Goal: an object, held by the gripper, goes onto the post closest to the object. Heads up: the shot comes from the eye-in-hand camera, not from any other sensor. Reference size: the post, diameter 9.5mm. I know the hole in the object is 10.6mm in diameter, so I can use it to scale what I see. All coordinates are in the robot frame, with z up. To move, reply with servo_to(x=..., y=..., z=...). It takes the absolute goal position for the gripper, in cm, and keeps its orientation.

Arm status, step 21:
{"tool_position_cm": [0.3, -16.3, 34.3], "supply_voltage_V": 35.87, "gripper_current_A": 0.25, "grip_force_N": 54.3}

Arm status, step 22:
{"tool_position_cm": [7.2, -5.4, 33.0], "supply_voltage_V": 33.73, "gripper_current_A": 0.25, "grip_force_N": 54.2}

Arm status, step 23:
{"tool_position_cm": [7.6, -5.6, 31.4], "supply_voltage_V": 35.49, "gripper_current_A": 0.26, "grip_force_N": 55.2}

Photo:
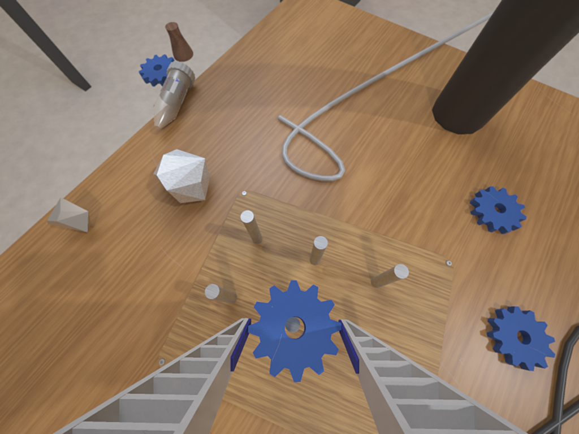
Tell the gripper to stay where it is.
servo_to(x=7.6, y=-5.6, z=31.4)
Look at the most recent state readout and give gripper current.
0.26 A
